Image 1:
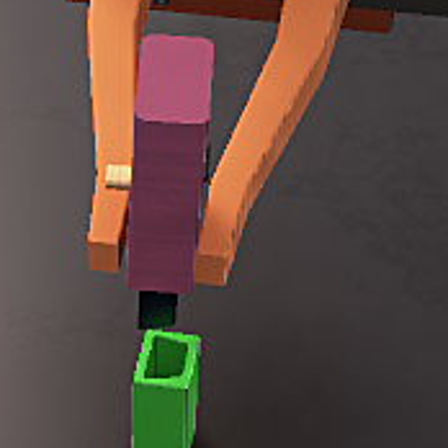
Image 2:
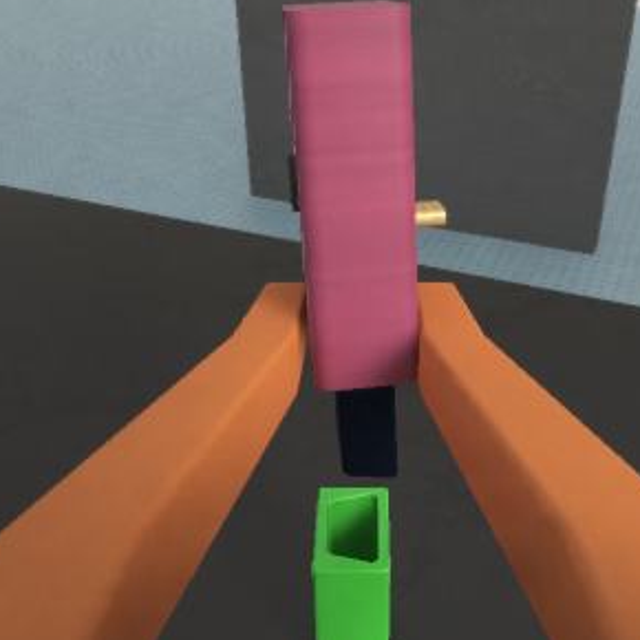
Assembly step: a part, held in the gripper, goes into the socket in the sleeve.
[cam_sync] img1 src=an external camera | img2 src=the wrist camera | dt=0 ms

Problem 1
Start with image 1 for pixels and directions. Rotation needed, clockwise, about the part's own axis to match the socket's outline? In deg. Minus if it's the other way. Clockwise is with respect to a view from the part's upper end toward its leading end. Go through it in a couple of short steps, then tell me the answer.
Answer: Across its leading end, its midline runs from [140, 306] to [175, 308]
Matched to the socket, that would run from [140, 304] to [175, 310]
So it's rolled about 7° anticlockwise
=> 7
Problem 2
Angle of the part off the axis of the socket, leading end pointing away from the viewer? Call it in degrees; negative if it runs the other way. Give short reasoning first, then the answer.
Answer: If it were straight, the part would be seen about 51° from end-on
It's seen about 43° from end-on
Its upper end leans 51 - 43 = 8° toward the viewer, so its leading end points away from the viewer
=> 8
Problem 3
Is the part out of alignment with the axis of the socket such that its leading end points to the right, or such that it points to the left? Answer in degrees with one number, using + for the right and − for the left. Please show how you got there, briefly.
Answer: Leading end at [157, 307]
50 mm back along its center line: [169, 152]
If it were straight, that would be at [163, 130]
The difference has a component of 6.3 px to the right
At about 4.55 px/mm, that's 6.3 / 4.55 = 1.4 mm
Its upper end leans asin(1.4 / 50) = 2° that way, so its leading end points to the left
=> -2
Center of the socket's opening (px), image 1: [166, 358]
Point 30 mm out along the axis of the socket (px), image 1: [170, 259]
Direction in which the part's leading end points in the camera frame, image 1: [-0.01, 0.65, 0.76]
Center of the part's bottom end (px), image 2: [366, 454]
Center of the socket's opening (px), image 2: [352, 525]
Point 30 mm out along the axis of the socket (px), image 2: [350, 390]
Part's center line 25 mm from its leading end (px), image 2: [358, 318]
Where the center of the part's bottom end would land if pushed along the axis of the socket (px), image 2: [366, 522]
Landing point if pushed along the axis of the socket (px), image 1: [156, 358]
